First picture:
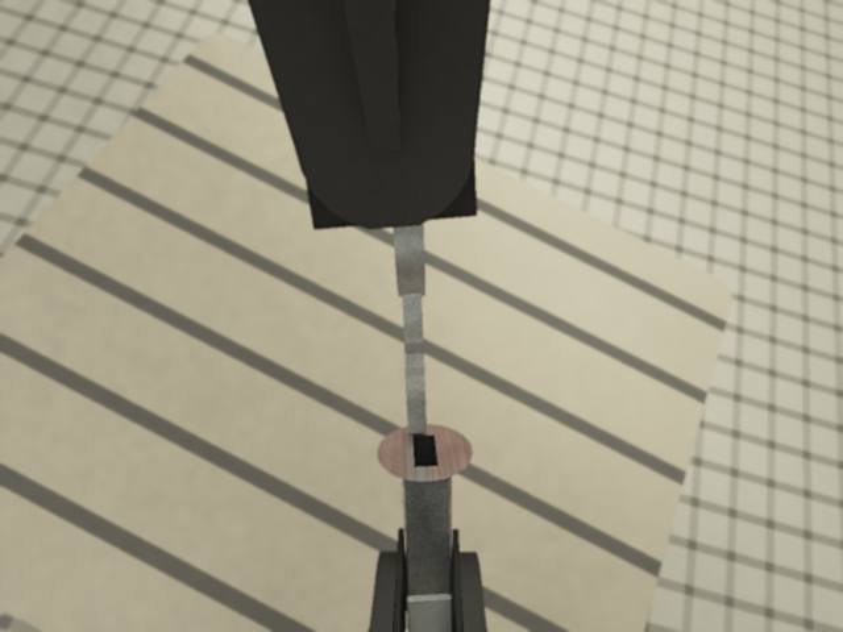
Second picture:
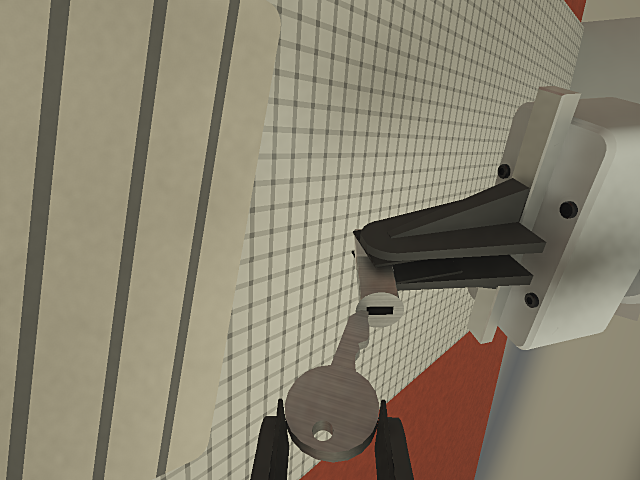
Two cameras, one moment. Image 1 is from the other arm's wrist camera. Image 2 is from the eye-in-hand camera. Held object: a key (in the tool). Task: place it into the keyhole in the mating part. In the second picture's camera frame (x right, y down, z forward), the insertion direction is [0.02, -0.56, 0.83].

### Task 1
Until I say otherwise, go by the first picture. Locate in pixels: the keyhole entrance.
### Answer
(424, 450)
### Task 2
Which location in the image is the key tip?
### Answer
(417, 431)
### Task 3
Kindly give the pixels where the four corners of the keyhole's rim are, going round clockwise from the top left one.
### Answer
(412, 436), (434, 435), (438, 466), (414, 467)
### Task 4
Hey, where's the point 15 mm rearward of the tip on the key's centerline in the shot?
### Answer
(413, 322)
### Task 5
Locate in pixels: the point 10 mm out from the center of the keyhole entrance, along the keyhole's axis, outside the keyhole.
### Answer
(423, 382)
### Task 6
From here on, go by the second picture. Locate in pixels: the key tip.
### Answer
(364, 314)
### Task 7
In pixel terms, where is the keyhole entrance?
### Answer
(379, 310)
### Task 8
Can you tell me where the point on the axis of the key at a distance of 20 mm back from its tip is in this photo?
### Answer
(342, 377)
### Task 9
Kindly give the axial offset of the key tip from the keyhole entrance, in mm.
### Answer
0.5
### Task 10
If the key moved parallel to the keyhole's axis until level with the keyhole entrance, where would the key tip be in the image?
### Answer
(364, 313)
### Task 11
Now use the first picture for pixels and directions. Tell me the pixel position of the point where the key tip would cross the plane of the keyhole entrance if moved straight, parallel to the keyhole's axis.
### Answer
(417, 433)
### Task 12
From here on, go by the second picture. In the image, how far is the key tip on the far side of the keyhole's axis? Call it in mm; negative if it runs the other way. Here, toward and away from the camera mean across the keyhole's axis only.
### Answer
0.4
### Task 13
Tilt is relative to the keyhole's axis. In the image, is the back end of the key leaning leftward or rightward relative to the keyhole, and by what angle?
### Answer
Leftward, 18°
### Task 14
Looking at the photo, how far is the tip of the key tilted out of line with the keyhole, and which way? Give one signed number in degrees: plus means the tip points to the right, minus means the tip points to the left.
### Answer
18°
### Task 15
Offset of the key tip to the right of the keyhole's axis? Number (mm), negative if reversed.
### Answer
-4.0
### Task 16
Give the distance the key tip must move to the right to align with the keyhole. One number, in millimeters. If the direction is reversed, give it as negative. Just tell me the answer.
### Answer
4.0
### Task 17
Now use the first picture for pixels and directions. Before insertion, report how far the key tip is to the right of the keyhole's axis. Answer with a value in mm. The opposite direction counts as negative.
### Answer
-0.9
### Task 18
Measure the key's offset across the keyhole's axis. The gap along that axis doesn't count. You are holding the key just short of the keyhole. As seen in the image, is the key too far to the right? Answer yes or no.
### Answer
No
